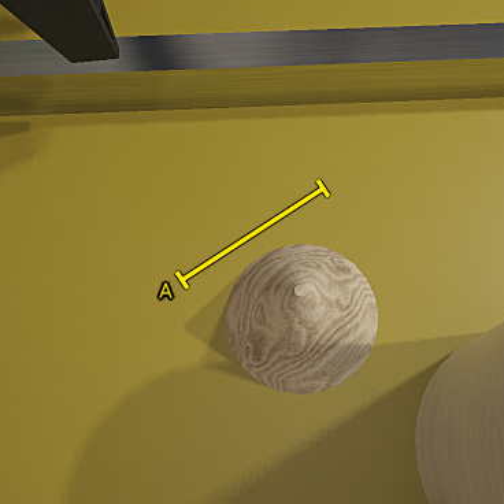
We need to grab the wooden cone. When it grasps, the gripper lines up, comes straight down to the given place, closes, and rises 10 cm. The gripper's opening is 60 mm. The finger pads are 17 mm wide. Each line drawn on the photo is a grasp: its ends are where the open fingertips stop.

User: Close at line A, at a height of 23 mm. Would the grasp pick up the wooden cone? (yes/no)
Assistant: no
